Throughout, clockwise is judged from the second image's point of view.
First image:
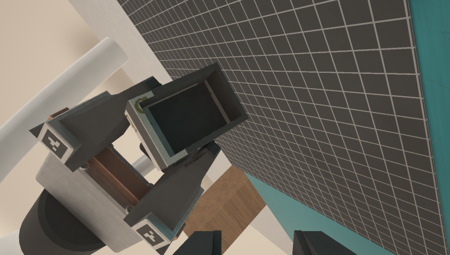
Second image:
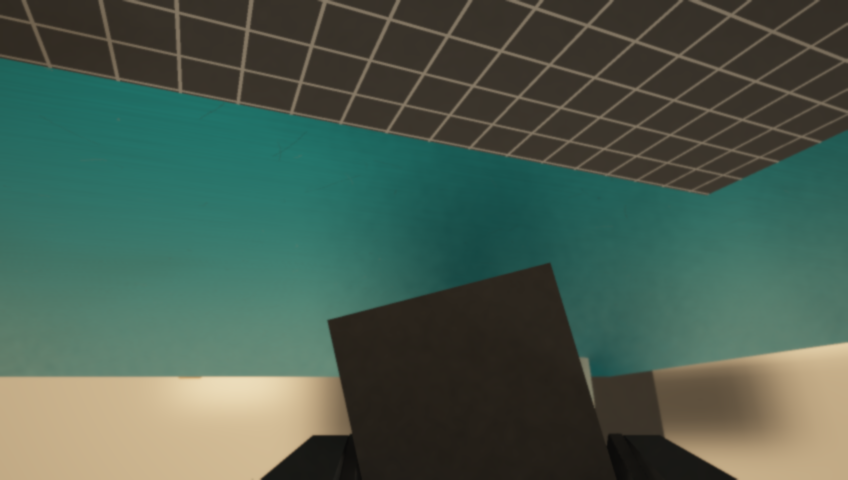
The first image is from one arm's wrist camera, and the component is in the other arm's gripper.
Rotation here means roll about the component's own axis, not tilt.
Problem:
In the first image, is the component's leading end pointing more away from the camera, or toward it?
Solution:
Toward

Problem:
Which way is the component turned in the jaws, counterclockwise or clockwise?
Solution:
Counterclockwise
